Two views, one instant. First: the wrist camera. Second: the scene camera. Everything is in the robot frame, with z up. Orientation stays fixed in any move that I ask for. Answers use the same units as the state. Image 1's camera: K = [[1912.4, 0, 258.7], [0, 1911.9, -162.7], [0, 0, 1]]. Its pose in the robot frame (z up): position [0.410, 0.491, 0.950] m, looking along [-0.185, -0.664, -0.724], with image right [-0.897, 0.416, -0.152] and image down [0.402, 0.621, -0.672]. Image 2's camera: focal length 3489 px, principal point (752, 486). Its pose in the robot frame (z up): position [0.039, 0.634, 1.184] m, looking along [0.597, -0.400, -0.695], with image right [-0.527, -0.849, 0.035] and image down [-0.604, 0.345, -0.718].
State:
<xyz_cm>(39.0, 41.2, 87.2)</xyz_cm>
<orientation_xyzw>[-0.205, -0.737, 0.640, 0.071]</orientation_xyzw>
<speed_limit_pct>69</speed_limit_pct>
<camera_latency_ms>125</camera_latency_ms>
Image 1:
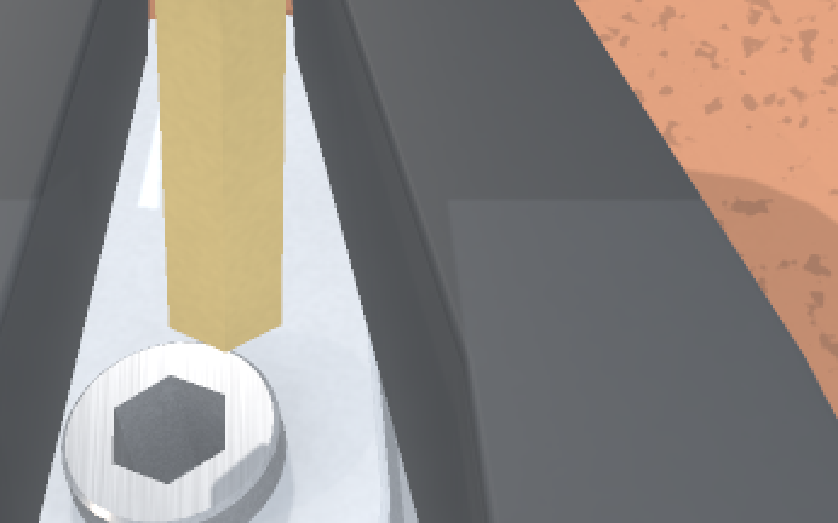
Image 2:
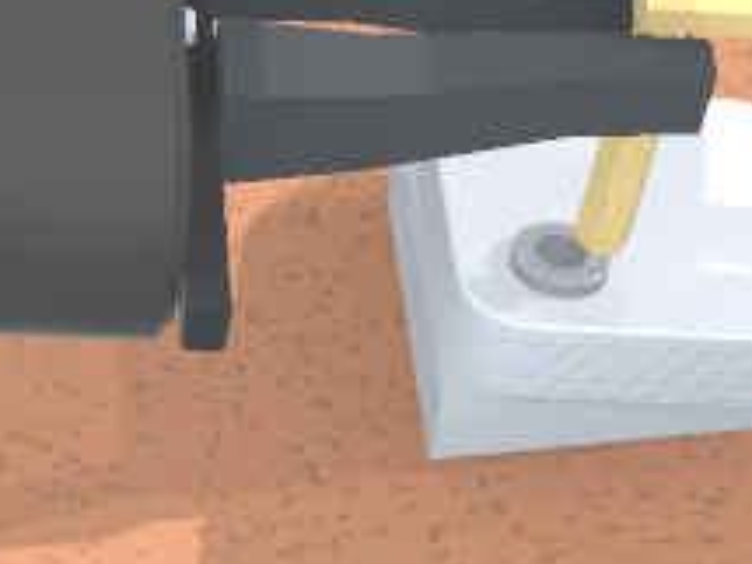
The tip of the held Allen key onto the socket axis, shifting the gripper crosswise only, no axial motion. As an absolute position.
(39.6, 41.4, 87.3)

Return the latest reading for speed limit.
69%
